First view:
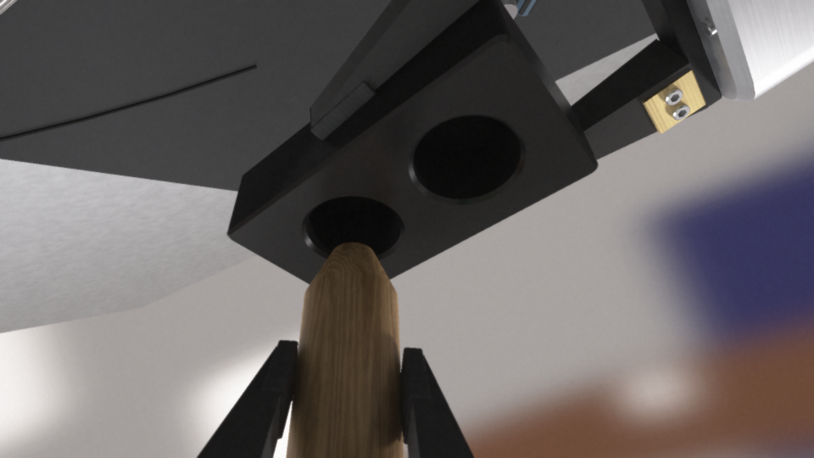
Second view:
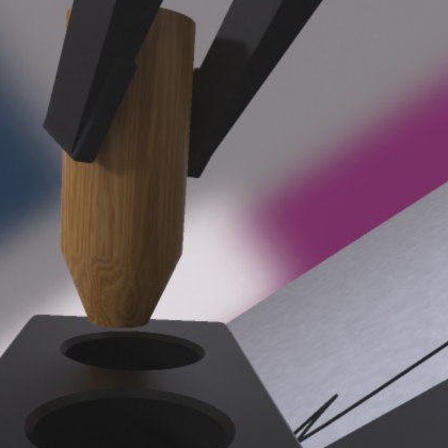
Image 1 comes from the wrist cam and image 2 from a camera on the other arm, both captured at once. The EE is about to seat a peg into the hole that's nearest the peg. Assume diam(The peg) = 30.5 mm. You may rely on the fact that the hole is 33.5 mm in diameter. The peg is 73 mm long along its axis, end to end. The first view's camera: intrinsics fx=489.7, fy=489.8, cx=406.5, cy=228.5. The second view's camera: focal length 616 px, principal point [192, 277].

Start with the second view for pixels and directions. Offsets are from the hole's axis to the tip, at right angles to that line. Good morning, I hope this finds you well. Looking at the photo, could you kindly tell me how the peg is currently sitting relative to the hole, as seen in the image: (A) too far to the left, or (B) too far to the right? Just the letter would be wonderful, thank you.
A
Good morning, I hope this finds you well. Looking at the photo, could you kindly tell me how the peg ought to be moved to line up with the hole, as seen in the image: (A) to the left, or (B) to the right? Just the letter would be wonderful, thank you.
B
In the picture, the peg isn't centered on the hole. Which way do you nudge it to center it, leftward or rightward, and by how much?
Rightward, 4.0 mm
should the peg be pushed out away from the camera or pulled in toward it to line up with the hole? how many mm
pulled in toward the camera, 3.9 mm
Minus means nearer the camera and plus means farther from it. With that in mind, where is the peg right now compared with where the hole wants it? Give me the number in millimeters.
+3.9 mm
